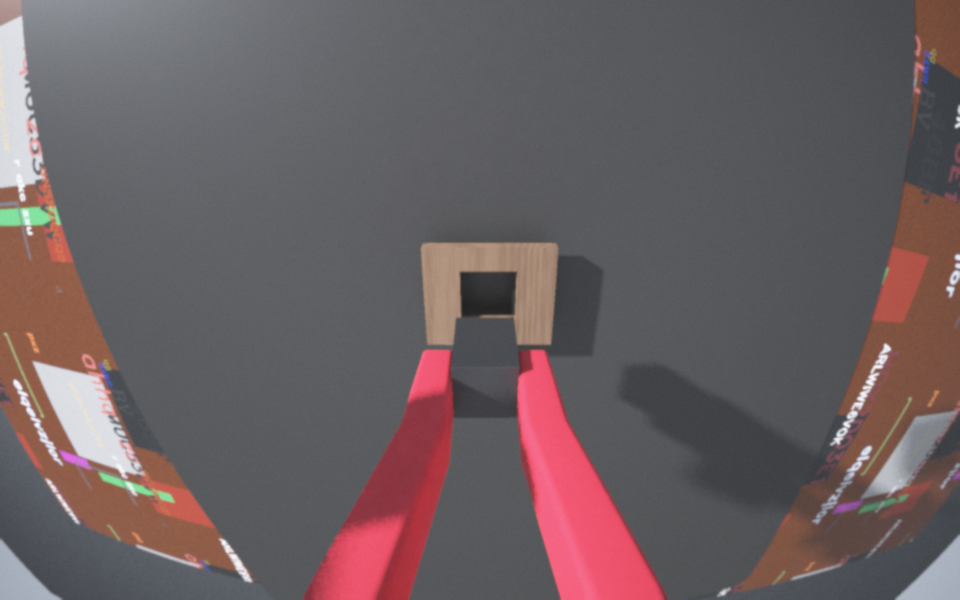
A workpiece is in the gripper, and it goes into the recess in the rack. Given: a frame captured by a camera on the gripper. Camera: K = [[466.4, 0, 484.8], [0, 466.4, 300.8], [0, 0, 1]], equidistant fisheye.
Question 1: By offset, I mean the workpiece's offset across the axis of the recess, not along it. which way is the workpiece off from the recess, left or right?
left
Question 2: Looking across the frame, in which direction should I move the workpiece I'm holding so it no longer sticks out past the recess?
To the right.
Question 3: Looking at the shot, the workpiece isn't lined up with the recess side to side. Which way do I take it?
Right
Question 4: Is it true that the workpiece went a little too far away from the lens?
Yes
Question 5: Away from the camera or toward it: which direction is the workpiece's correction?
Toward the camera.
